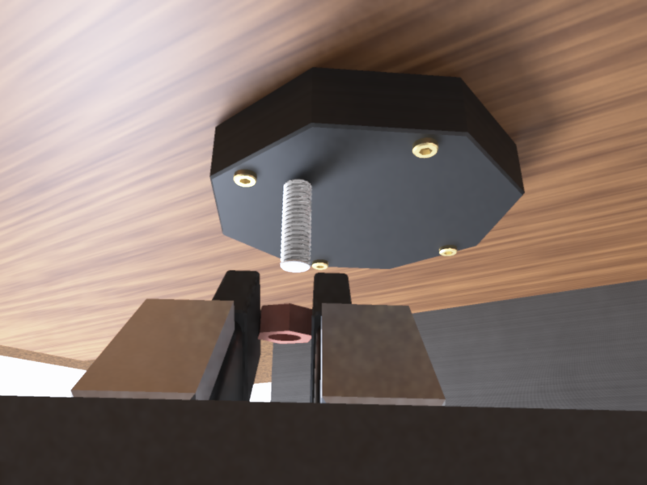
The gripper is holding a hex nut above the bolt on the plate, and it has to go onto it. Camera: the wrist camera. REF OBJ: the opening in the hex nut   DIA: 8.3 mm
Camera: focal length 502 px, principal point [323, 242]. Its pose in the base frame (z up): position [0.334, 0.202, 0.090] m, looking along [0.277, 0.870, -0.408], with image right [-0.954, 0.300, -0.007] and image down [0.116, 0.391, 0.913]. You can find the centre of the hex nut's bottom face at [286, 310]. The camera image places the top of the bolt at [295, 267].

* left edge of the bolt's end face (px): [280, 266]
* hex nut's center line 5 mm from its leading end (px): [285, 330]
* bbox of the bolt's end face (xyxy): [280, 261, 310, 272]
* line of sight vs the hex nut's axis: 75°
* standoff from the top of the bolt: 12 mm
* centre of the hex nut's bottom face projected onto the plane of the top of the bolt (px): [287, 267]

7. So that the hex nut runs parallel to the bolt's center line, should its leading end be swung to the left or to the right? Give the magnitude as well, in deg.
left, 1°

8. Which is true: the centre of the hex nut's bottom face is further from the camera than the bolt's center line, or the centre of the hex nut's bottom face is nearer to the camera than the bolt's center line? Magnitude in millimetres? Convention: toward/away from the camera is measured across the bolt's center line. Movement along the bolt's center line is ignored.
further, 1 mm

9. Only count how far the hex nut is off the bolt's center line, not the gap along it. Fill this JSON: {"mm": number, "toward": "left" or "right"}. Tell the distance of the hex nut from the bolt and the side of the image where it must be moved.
{"mm": 2, "toward": "right"}

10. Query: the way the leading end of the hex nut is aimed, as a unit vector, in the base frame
[-0.02, -0.01, -1.00]

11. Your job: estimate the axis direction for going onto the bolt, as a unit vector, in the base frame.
[0.00, 0.00, -1.00]

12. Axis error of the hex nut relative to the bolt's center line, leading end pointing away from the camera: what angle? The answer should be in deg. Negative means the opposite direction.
-1
